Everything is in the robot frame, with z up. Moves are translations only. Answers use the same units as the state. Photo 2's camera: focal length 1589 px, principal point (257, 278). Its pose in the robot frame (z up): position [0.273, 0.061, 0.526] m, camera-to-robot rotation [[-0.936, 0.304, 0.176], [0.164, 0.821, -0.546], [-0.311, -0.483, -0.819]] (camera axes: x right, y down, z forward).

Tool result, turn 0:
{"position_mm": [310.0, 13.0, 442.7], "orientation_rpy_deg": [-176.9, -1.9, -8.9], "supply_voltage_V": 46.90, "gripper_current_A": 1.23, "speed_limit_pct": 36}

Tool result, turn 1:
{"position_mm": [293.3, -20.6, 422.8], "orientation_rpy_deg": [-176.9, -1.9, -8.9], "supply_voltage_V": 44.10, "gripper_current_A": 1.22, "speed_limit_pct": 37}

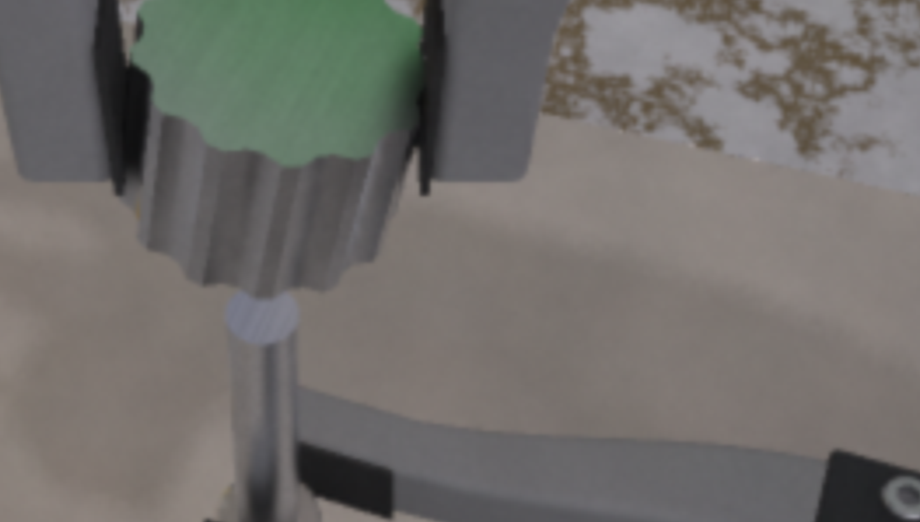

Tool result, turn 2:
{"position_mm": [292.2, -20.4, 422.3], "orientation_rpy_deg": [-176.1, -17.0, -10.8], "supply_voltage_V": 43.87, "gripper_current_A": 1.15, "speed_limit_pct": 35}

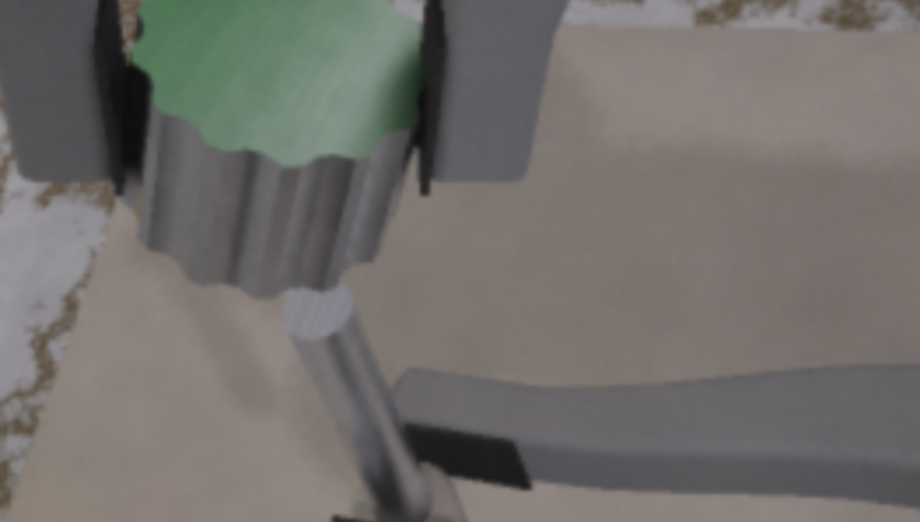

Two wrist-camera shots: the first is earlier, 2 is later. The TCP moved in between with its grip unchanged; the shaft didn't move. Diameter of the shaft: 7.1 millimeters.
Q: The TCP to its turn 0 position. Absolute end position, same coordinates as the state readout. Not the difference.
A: [310.0, 13.0, 442.7]
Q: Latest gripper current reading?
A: 1.15 A
